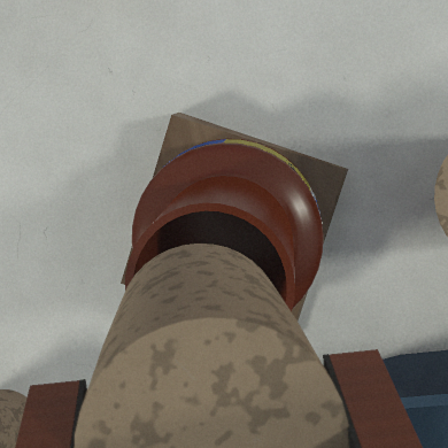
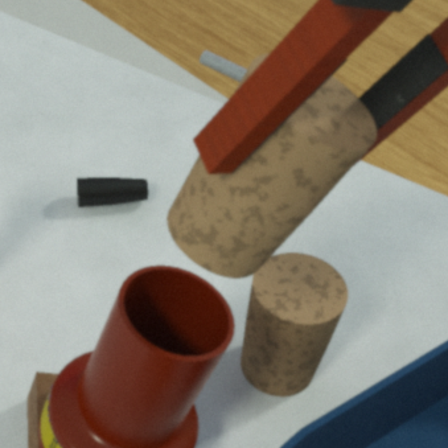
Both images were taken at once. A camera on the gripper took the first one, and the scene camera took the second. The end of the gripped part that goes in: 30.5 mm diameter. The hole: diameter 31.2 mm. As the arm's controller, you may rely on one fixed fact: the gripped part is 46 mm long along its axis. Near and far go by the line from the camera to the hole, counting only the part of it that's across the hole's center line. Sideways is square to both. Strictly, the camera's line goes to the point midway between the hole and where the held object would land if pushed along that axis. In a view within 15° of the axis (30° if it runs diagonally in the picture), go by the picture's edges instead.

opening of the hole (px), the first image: [209, 287]
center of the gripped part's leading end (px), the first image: [200, 323]
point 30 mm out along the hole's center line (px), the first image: [193, 330]
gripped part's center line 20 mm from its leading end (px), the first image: [204, 367]
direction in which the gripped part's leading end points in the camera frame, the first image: [-0.04, -0.15, 0.99]
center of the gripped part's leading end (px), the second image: [215, 236]
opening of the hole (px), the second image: [177, 310]
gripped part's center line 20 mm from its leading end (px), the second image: [254, 182]
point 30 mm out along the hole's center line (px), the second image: [214, 237]
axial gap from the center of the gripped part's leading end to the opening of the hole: 29.1 mm
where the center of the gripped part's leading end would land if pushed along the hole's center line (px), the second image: [178, 307]
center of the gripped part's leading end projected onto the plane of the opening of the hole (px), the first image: [214, 282]
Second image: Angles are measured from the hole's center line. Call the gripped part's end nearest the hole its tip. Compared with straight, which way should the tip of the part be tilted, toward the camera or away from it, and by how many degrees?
Away from the camera, 4°
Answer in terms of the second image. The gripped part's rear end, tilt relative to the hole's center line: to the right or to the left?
right
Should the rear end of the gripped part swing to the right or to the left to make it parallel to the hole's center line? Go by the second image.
left
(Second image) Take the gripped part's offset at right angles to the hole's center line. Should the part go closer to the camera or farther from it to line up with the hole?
Closer
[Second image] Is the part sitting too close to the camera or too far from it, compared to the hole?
Too far
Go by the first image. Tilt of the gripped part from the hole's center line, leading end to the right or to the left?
left
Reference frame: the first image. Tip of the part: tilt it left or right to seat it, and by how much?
Right by 7°
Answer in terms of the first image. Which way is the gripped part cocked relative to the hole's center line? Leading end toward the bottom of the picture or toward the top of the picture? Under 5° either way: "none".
none
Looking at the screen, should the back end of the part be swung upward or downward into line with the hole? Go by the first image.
upward
